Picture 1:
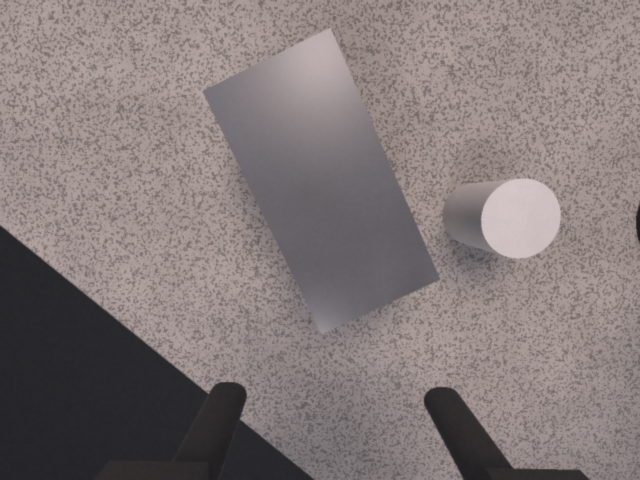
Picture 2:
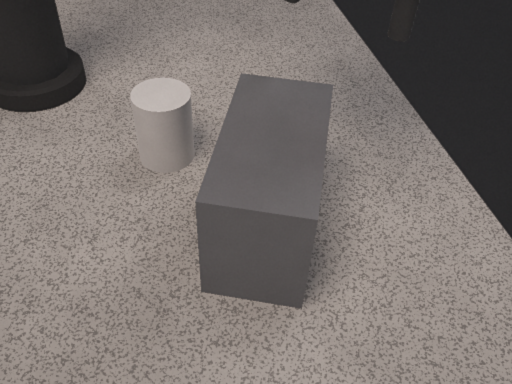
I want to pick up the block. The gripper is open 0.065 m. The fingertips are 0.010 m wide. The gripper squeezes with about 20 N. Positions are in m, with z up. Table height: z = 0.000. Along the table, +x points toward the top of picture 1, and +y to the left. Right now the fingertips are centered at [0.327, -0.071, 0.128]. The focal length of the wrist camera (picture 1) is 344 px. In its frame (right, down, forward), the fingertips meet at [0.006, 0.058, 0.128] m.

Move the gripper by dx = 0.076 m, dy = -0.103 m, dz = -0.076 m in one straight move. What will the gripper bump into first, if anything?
The block

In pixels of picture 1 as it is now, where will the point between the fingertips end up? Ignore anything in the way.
[508, 193]

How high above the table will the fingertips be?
0.052 m
